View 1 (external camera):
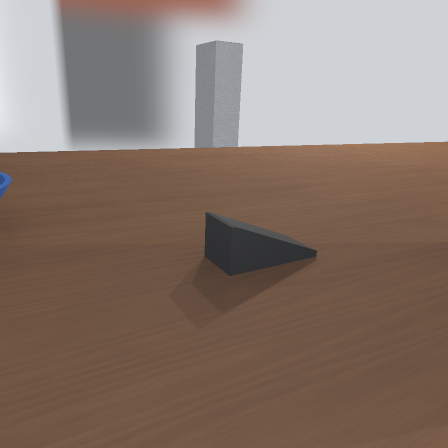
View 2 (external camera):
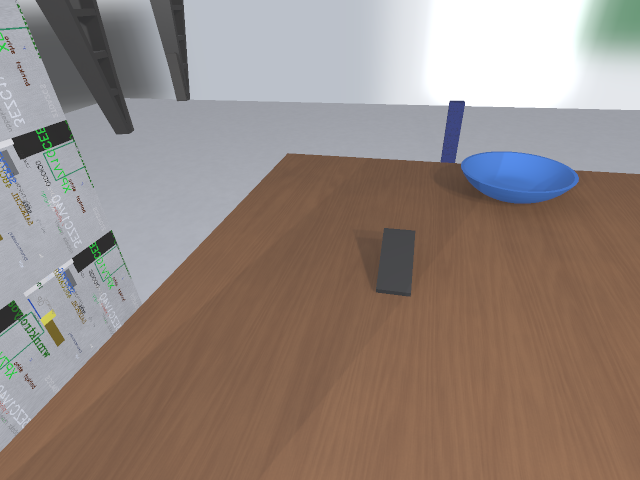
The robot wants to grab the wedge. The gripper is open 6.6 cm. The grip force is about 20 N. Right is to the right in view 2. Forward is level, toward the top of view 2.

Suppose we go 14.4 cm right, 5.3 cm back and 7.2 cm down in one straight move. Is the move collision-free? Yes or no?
Yes
